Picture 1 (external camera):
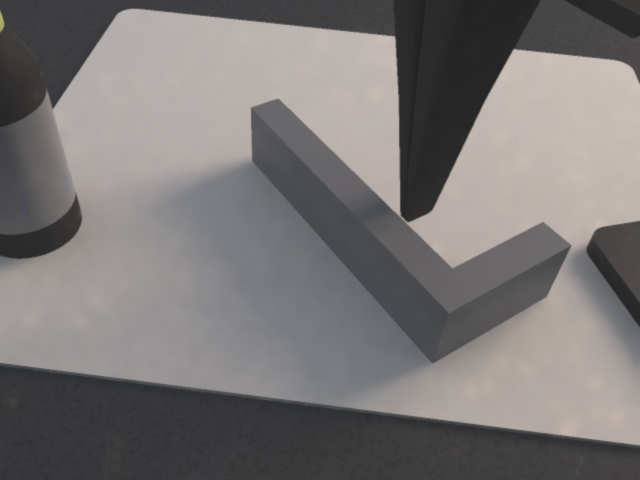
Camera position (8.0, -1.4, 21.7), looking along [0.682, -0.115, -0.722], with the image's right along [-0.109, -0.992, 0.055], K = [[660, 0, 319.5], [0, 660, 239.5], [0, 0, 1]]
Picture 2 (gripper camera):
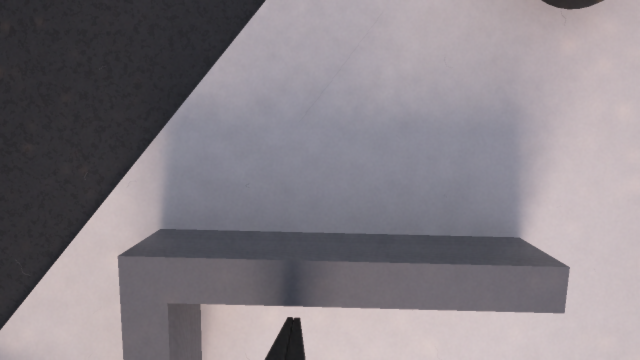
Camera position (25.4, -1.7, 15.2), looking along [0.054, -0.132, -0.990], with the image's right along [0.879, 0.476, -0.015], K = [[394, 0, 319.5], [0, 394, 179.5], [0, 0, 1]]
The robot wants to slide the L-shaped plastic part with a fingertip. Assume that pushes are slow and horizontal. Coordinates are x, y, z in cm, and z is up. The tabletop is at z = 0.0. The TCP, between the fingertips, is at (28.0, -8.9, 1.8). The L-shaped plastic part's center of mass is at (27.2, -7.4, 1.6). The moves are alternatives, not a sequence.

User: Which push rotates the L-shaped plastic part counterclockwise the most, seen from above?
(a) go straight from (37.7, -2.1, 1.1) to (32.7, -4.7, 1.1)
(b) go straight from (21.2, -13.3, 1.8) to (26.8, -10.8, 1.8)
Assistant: (b)
